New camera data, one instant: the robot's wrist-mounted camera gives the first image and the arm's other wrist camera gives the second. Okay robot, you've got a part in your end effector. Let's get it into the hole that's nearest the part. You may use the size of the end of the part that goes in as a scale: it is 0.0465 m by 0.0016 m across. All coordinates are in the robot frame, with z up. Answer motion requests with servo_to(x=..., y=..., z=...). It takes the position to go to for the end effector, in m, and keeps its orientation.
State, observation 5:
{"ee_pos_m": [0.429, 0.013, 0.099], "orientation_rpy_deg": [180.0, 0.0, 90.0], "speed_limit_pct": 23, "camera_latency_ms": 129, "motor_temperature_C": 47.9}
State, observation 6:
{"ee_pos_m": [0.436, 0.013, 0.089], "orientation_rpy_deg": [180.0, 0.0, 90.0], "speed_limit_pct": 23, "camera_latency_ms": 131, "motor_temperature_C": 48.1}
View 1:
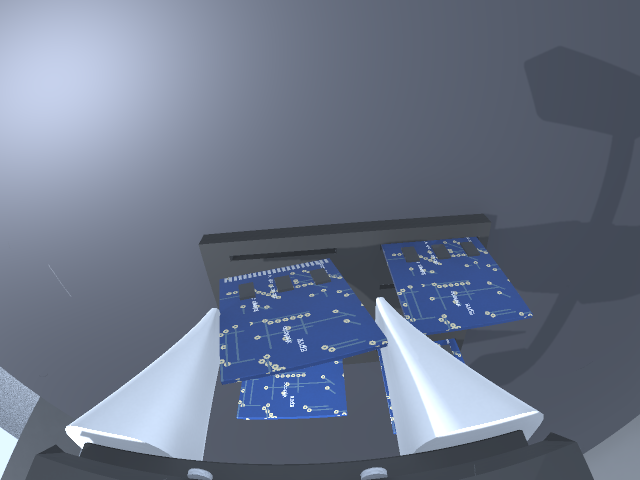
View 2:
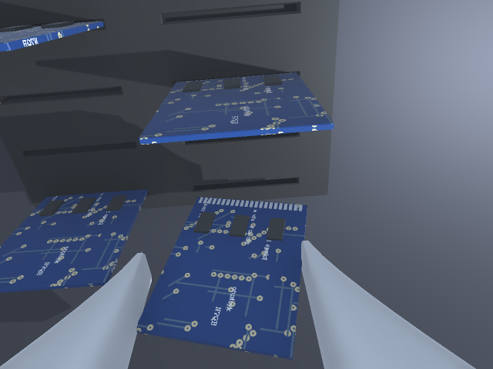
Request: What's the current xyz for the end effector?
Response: [0.436, 0.013, 0.089]

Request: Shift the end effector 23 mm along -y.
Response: servo_to(x=0.436, y=-0.010, z=0.089)

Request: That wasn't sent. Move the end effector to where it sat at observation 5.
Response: servo_to(x=0.429, y=0.013, z=0.099)
